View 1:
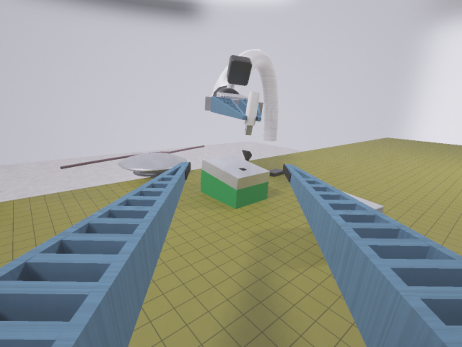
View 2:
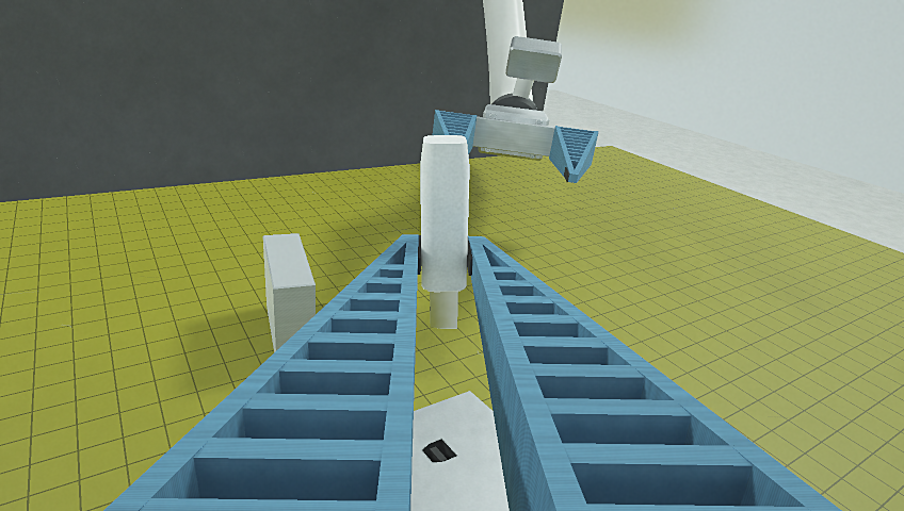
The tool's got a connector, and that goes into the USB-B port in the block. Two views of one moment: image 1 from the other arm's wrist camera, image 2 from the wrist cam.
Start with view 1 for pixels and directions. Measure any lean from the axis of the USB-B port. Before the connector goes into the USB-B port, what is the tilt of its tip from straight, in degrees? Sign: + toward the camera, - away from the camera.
+2°
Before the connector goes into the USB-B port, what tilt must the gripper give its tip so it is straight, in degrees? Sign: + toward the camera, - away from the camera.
-2°
